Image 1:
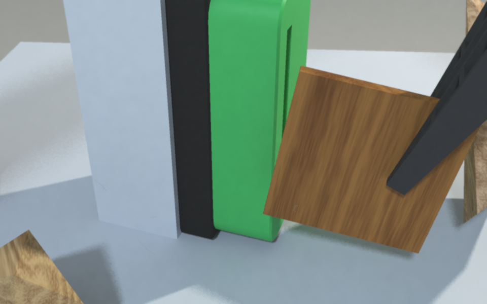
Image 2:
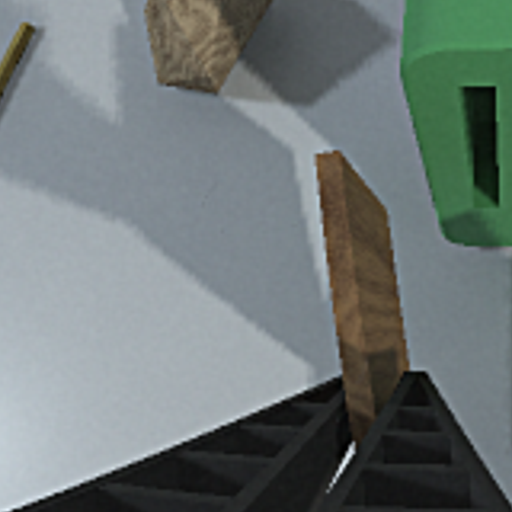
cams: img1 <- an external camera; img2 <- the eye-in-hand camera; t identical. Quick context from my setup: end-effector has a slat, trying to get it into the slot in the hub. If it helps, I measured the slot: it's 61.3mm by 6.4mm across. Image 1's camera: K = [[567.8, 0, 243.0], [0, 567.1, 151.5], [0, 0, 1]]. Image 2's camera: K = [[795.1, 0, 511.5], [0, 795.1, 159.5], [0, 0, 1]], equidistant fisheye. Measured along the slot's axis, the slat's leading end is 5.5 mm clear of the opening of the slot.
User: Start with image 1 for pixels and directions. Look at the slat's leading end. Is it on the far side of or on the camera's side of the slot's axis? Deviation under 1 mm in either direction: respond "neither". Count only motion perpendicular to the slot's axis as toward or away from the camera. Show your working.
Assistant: Image 1: leading end at (280, 145), slot at (285, 104)
Image 2: leading end at (357, 186), slot at (482, 157)
Let g be the gap along the axis, d the offset away from image 1's camera, and s the offset downward in image 1
s ≈ 14.7 mm
In image 1 it looks 0.6 mm out along the axis: 0.98 g + 0.22 d - 0.01 s = 0.6
In image 2 it looks -25.9 mm across the axis (right is positive): 0.88 d - 0.47 s = -25.9
Solving: g = 5.6 mm, d = -21.6 mm
So: camera's side
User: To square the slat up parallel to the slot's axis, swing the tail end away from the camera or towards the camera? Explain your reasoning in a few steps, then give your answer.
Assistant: If it were straight, the slat would be seen about 78° from end-on
It's seen about 91° from end-on
Its tail end leans 91 - 78 = 13° away from the camera, so its leading end points towards the camera
So: towards
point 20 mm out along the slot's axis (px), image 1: (337, 113)
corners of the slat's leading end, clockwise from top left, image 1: (300, 65), (299, 71), (262, 214), (264, 206)
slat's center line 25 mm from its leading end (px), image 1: (351, 163)
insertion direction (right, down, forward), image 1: [-0.94, -0.18, 0.27]
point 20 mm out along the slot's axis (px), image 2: (481, 252)
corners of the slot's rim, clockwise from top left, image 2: (457, 86), (495, 86), (500, 208), (473, 208)
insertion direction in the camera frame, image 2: [-0.01, -0.92, 0.39]
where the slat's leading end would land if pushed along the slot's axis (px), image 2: (358, 162)
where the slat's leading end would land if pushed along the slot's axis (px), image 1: (265, 142)
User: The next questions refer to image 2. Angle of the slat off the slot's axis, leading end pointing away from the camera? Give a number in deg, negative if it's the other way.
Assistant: -9
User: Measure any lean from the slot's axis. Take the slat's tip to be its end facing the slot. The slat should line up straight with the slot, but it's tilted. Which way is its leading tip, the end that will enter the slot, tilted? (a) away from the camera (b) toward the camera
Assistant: b
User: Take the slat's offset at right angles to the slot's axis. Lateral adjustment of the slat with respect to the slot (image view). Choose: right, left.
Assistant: Right
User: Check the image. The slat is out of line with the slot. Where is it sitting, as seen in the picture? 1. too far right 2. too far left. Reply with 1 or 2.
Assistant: 2
